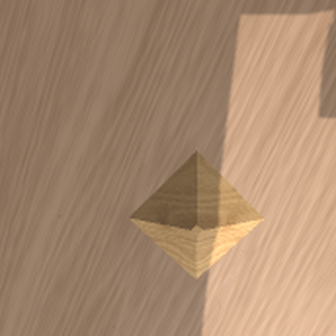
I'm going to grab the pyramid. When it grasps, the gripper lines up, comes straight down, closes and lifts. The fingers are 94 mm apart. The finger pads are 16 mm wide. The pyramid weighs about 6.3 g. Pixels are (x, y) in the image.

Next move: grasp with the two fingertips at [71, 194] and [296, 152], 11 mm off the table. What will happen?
The fingers miss it, and close on air.
